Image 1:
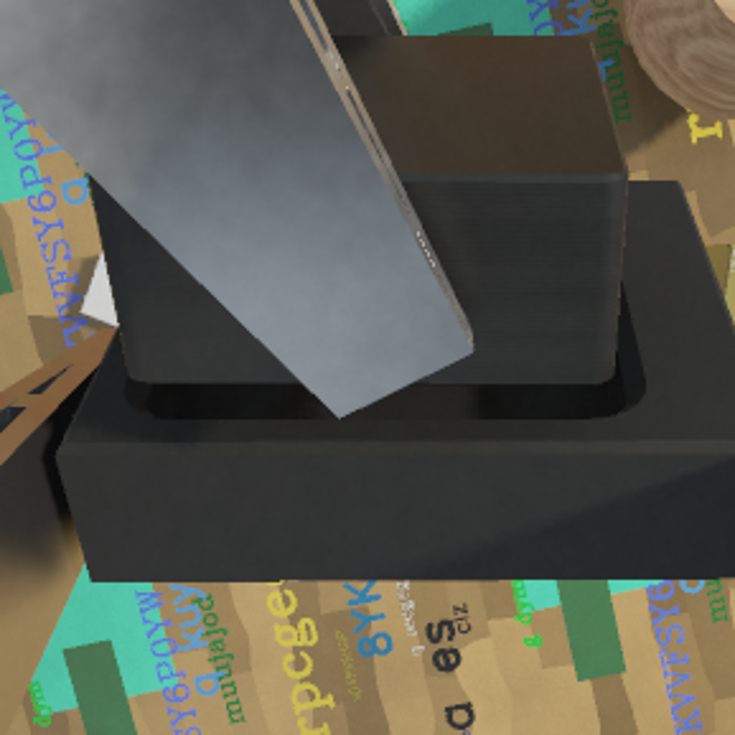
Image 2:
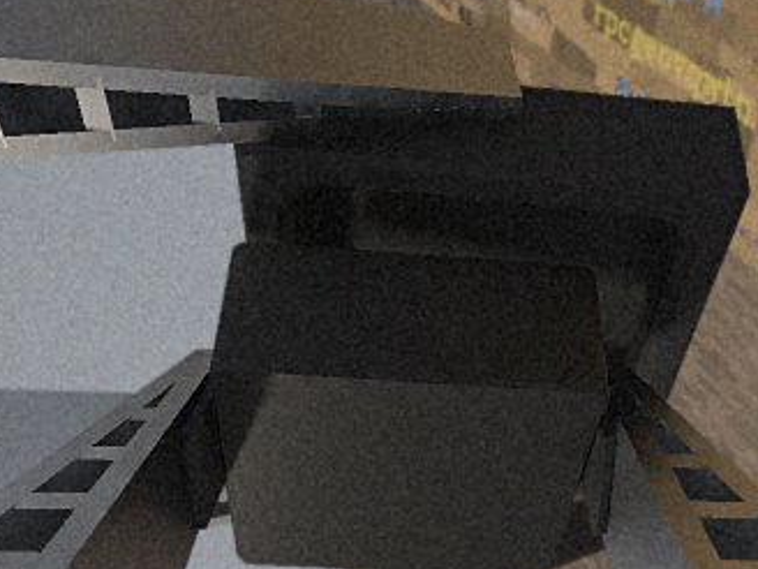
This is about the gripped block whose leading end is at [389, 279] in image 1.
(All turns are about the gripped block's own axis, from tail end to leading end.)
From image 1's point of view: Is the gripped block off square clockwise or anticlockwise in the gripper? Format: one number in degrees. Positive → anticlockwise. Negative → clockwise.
-4
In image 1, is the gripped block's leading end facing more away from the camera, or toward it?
Away
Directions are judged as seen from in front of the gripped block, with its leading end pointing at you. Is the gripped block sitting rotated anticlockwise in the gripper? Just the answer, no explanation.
Yes
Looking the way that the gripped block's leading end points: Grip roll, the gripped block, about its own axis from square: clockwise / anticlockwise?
Clockwise
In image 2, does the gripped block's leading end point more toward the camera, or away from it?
Away
